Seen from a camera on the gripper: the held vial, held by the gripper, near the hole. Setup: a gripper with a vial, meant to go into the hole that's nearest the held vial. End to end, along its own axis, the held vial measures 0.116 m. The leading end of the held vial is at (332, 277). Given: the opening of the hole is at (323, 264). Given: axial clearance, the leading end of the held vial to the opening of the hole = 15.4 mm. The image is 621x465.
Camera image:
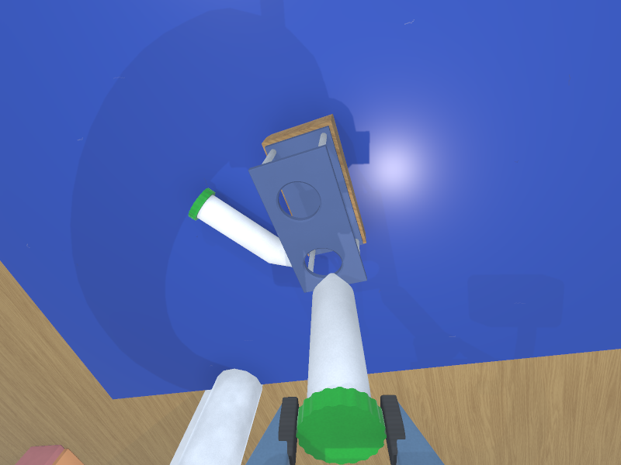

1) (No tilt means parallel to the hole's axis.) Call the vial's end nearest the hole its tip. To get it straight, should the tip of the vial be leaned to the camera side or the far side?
Lean it 9.5° to the camera side.
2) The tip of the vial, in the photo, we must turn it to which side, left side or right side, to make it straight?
right
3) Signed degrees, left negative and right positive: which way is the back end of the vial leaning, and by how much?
+2.5°
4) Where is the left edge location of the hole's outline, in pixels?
(304, 263)
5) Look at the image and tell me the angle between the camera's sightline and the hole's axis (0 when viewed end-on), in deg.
38.2
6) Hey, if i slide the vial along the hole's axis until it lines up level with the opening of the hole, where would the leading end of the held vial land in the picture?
(332, 264)
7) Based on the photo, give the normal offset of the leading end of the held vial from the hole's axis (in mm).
7.5
